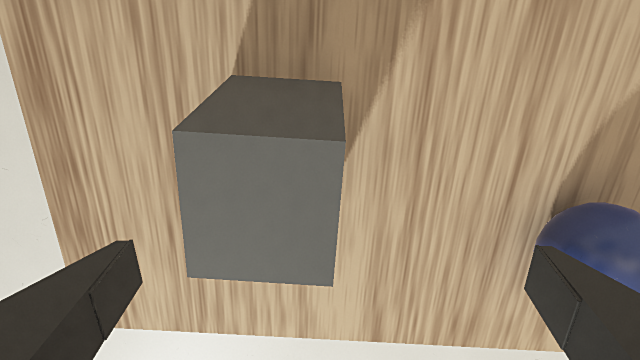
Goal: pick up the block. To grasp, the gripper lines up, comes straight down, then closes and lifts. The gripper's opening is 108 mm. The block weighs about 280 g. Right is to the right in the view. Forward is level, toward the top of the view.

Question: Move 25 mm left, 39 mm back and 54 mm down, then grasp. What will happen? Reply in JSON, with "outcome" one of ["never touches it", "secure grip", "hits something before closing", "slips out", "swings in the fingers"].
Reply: {"outcome": "secure grip"}

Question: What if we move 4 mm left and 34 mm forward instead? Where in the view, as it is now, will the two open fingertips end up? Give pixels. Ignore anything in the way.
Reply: (97, 148) and (544, 151)

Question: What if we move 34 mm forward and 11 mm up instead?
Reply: (88, 163) and (585, 167)
